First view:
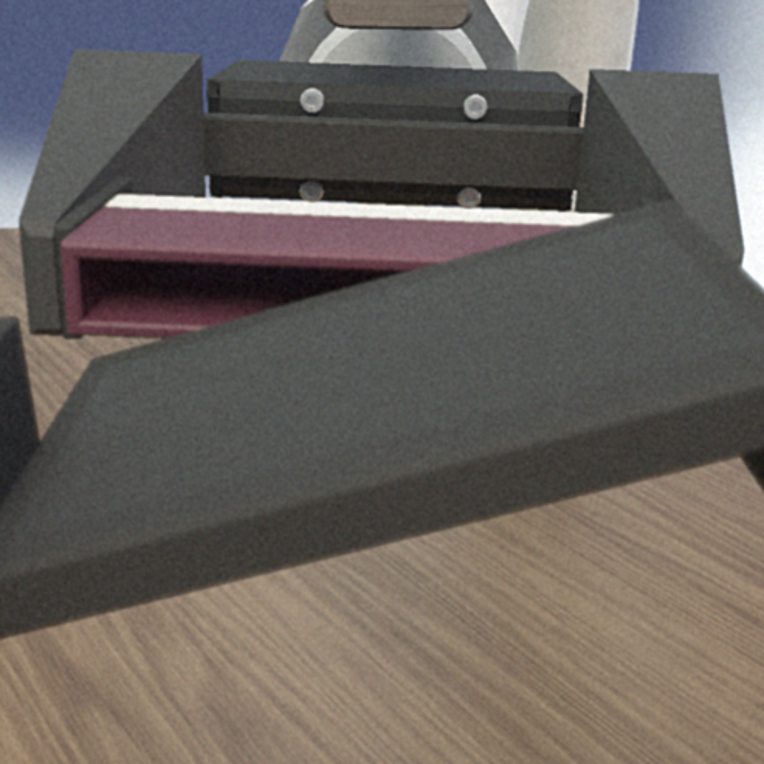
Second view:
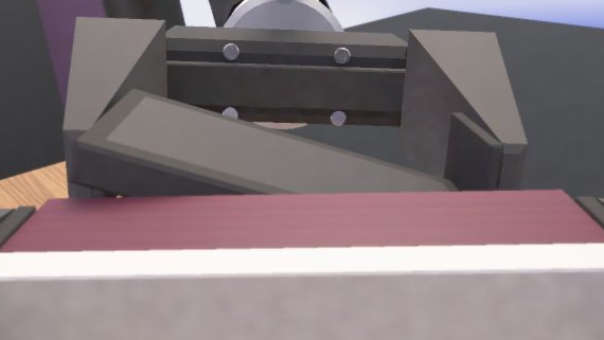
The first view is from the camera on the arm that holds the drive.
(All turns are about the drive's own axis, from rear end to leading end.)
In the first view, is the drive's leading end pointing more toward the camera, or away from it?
away
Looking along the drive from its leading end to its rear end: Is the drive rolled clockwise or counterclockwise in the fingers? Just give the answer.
clockwise
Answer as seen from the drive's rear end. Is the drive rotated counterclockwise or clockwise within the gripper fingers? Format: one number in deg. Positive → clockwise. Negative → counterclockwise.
-15
